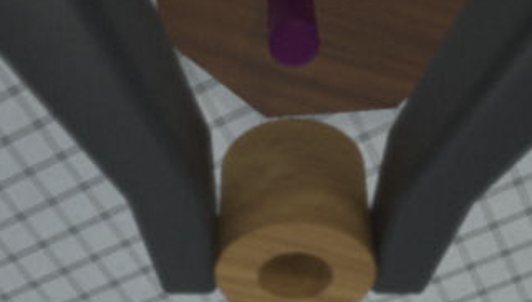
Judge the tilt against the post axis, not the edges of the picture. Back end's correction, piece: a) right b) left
a
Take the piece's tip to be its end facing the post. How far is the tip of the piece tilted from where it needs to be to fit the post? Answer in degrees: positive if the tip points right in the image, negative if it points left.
+2°
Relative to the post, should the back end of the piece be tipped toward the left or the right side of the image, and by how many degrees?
Toward the right side, 2 degrees
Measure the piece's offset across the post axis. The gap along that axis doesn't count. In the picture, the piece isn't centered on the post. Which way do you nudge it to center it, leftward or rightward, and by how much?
Rightward, 1.9 mm
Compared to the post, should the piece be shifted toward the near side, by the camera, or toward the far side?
Toward the near side, 1.8 mm.
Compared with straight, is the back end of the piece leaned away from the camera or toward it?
Away from the camera
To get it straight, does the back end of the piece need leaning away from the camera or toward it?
Toward the camera
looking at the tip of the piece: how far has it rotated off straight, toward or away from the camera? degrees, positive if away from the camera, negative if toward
-14°
